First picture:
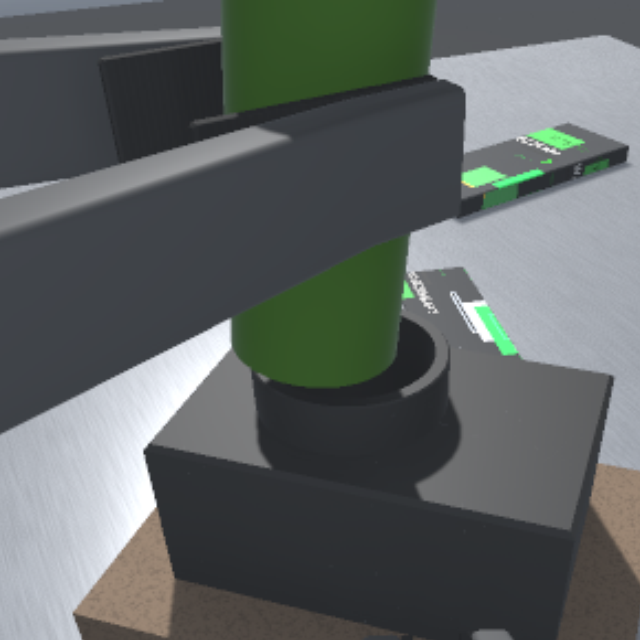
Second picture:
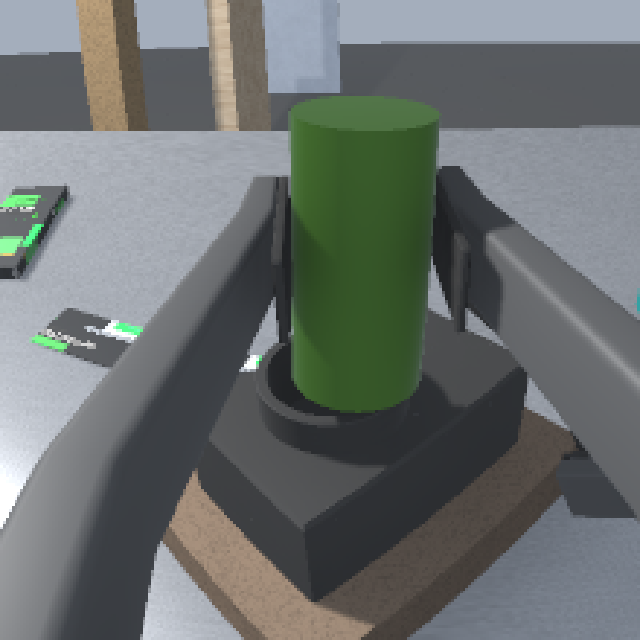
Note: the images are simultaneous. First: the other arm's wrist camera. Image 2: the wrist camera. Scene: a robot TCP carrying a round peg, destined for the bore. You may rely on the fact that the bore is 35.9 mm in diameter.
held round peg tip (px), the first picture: (314, 340)
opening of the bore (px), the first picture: (350, 350)
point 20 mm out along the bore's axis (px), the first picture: (346, 259)
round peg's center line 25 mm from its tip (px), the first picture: (320, 214)
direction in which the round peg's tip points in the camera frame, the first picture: [-0.11, 0.72, 0.68]
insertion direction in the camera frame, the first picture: [-0.01, 0.73, 0.68]
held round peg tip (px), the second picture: (356, 372)
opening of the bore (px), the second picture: (331, 370)
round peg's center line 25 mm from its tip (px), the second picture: (359, 286)
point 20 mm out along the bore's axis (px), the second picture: (328, 312)
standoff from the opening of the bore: 8.9 mm
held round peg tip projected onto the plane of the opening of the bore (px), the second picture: (357, 397)
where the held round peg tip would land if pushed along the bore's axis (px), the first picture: (317, 380)
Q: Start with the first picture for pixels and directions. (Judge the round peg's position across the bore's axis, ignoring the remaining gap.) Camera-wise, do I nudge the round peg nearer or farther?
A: farther
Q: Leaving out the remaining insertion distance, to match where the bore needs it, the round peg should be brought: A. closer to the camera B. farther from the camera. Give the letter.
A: B
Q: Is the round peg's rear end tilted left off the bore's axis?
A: no
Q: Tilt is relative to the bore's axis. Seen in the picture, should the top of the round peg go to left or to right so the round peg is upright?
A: left
